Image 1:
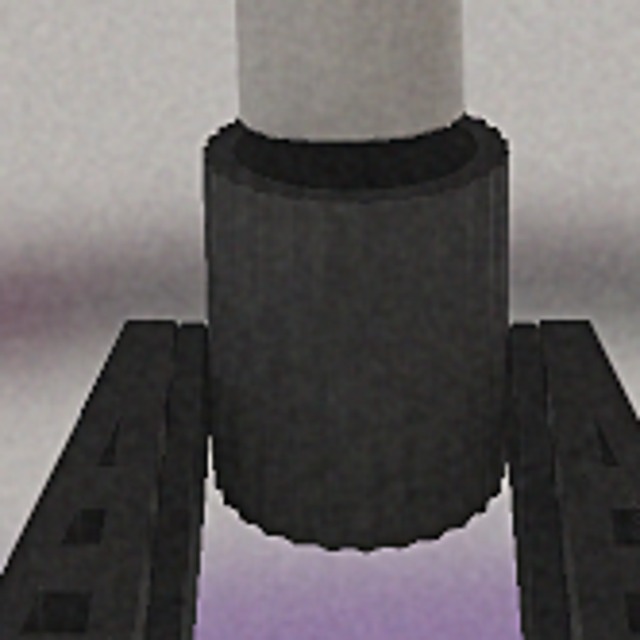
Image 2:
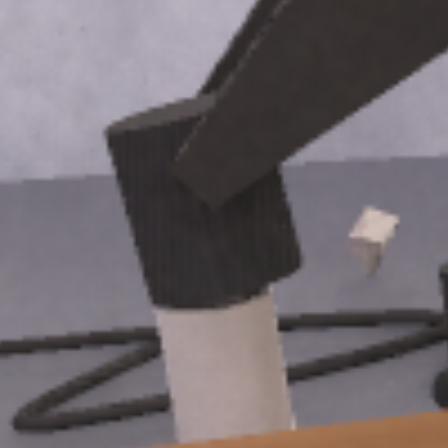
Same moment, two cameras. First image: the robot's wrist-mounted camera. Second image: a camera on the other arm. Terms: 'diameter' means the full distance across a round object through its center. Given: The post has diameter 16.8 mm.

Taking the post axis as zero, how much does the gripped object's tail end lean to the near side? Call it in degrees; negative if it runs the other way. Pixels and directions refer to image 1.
-5
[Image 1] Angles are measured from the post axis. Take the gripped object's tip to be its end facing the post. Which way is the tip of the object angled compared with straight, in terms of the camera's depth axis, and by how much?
Toward the camera, 5°
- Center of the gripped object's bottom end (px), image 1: (355, 145)
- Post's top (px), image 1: (352, 115)
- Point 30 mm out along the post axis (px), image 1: (365, 500)
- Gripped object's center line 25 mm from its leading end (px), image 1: (359, 458)
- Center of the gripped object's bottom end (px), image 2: (226, 281)
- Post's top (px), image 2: (212, 294)
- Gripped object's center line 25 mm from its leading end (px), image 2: (181, 111)
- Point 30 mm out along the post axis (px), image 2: (177, 87)
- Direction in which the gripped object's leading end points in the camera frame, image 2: [0.25, 0.91, 0.33]
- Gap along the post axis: 1.7 mm
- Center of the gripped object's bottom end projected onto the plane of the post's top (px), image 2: (228, 292)
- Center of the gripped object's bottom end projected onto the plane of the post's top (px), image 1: (355, 122)
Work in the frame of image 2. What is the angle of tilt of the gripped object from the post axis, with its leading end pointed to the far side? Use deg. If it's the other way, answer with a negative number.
-1
